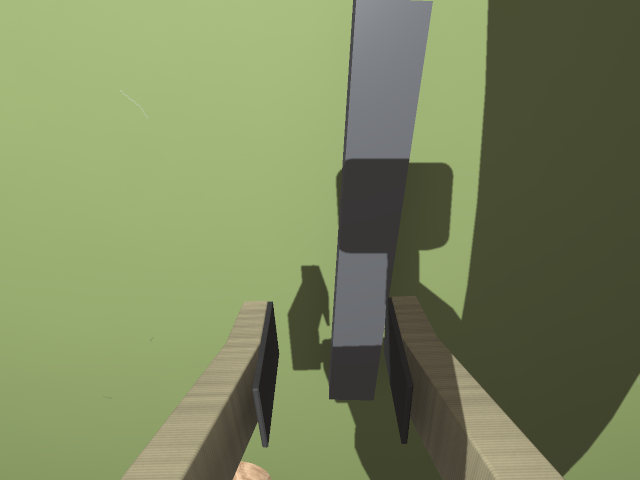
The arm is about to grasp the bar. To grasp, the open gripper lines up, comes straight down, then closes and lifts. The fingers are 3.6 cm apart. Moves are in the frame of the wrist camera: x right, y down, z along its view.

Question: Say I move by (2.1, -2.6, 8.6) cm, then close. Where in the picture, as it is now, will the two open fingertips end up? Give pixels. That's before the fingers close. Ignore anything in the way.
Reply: (331, 246) and (397, 244)

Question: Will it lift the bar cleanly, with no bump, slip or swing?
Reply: Yes
